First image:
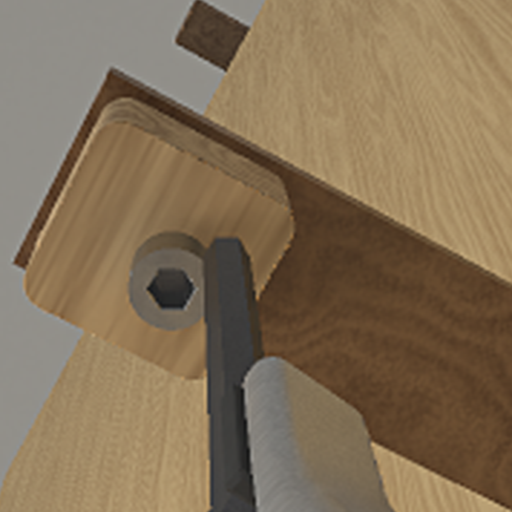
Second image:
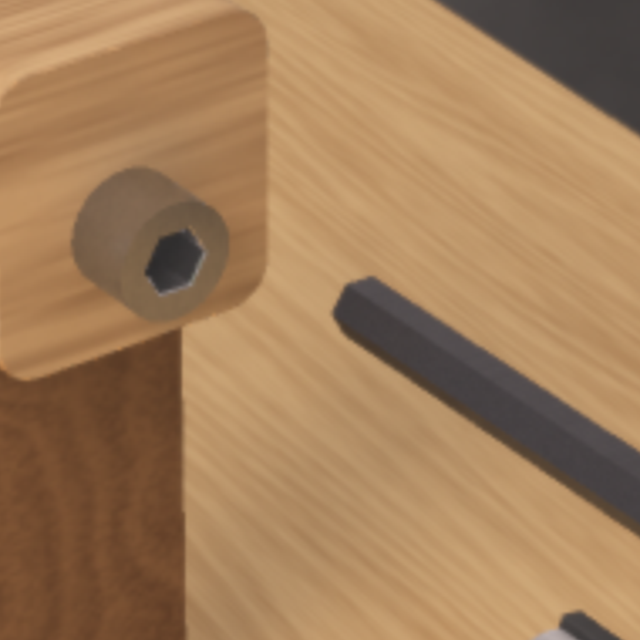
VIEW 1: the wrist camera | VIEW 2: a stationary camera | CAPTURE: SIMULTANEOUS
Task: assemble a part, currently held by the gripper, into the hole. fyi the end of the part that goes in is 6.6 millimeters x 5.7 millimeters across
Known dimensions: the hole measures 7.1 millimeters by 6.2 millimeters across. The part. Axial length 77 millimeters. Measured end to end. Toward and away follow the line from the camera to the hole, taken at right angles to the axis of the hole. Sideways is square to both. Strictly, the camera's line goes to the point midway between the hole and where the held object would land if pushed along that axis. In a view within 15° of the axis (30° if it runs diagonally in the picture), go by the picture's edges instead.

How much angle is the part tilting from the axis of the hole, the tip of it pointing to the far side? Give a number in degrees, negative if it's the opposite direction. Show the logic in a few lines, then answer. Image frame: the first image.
Tip at [226, 256]
30 mm back along its center line: [233, 334]
If it were straight, that would be at [233, 334]
The difference has a component of 0.0 px to the near side
At about 8.04 px/mm, that's 0.0 / 8.04 = 0.0 mm
Its rear end leans asin(0.0 / 30) = 0° that way
Answer: 0
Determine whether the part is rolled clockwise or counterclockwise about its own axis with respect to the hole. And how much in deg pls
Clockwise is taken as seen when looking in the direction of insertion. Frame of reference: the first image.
Clockwise, 2°
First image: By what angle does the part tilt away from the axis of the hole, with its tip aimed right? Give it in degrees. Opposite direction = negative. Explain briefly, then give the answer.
Tip at [226, 256]
30 mm back along its center line: [233, 334]
If it were straight, that would be at [233, 334]
The difference has a component of 0.0 px right
At about 8.6 px/mm, that's 0.0 / 8.6 = 0.0 mm
Its rear end leans asin(0.0 / 30) = 0° that way
Answer: 0
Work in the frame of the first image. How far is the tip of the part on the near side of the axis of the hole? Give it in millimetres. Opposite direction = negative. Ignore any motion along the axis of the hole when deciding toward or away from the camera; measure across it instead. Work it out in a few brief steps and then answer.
The first image: tip at [226, 256], hole at [171, 289]
The second image: tip at [355, 303], hole at [175, 261]
Let g be the gap along the axis, d the offset away from the first image's camera, and s the offset to the right in the first image
s ≈ 8.0 mm
In the first image it looks -4.9 mm out along the axis: 0.32 g + 0.94 d - 0.06 s = -4.9
In the second image it looks 16.7 mm out along the axis: 0.69 g - 0.2 d + 0.69 s = 16.7
Solving: g = 13.5 mm, d = -9.3 mm
Answer: 9.3
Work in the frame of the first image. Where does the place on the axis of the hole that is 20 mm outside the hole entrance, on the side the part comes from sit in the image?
[169, 337]
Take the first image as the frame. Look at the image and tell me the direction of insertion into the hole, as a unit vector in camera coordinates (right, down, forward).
[-0.03, -0.39, 0.92]
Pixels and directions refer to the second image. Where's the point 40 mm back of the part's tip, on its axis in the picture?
[626, 485]
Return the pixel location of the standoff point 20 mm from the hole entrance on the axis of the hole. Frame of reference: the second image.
[296, 346]
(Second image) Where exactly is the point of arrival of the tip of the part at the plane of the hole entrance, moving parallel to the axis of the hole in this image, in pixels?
[274, 249]
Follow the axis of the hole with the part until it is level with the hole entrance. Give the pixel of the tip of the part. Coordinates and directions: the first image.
[224, 229]
